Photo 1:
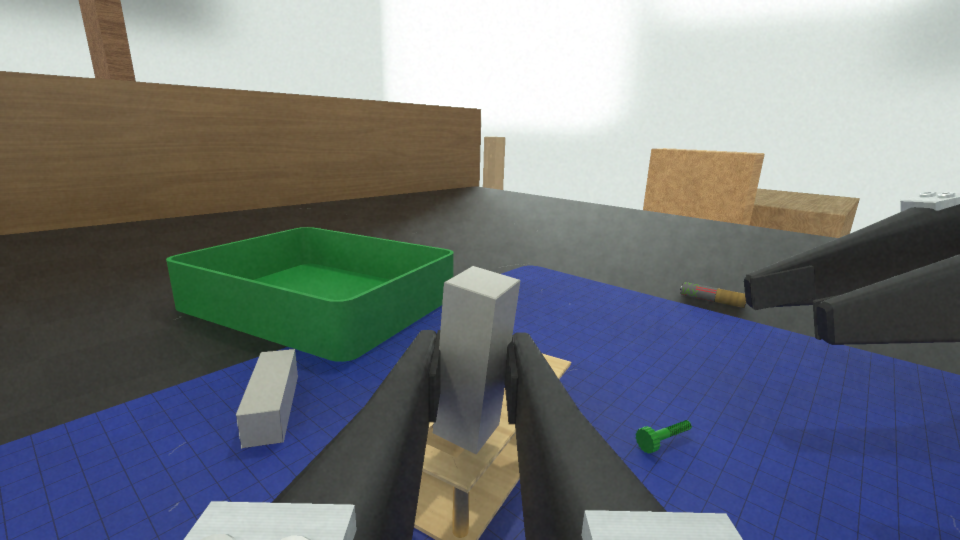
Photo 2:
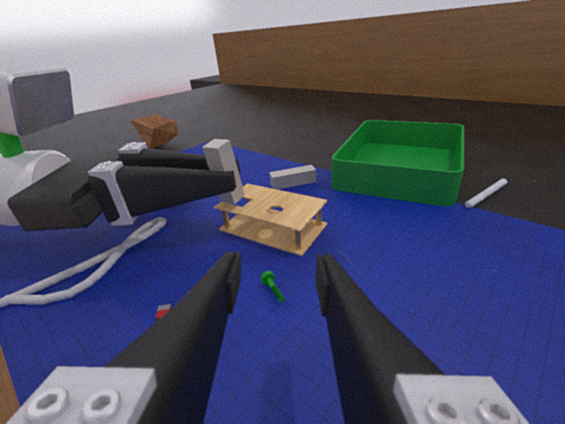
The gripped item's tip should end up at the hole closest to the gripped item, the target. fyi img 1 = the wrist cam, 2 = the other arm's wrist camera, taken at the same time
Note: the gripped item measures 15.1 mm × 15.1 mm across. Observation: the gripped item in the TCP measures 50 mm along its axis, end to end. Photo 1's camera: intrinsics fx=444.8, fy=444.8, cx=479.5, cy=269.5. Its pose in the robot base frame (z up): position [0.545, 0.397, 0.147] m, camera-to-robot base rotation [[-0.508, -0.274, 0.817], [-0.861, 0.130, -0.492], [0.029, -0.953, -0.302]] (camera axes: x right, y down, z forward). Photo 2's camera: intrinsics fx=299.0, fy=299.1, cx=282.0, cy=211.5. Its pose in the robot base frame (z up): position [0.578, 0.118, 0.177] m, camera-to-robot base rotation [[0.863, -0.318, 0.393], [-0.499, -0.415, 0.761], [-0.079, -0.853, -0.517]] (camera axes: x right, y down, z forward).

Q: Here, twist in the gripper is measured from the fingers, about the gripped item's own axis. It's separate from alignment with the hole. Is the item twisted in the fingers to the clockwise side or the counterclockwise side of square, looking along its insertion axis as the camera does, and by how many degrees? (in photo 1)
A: the clockwise side, 28 degrees
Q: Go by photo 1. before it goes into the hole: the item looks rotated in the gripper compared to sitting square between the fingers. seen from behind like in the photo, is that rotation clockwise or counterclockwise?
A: clockwise
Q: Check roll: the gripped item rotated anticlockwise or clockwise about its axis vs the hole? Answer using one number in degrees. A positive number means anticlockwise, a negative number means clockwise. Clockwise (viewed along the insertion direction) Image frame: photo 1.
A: 2
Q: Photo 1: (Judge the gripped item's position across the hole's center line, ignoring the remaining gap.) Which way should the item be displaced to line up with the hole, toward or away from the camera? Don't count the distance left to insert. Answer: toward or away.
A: away
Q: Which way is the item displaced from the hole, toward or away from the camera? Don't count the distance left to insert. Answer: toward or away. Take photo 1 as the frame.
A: toward
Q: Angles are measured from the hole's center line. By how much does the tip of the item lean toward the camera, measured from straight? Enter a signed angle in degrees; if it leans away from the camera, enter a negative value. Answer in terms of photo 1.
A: -5°
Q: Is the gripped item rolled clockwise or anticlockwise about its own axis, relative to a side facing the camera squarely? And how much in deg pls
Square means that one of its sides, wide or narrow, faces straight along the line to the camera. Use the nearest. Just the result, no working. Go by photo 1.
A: 26° clockwise
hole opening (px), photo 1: (450, 434)
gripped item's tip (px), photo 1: (466, 429)
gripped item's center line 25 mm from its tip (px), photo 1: (474, 361)
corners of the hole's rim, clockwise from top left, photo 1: (416, 439), (444, 414), (482, 429), (456, 457)
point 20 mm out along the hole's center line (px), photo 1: (450, 380)
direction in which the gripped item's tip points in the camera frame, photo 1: [-0.10, 0.92, 0.38]
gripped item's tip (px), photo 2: (232, 198)
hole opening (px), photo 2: (240, 201)
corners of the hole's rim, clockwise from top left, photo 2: (228, 203), (239, 195), (253, 199), (242, 207)
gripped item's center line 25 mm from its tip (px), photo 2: (224, 172)
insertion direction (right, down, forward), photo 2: [0.08, 0.85, 0.52]
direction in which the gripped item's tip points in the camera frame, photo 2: [0.16, 0.81, 0.57]
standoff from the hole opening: 6.2 mm
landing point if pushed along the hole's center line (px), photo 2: (234, 204)
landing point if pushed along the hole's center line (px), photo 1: (466, 446)
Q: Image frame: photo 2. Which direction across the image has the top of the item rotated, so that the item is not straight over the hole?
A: Left
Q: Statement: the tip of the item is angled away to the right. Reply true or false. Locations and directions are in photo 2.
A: true
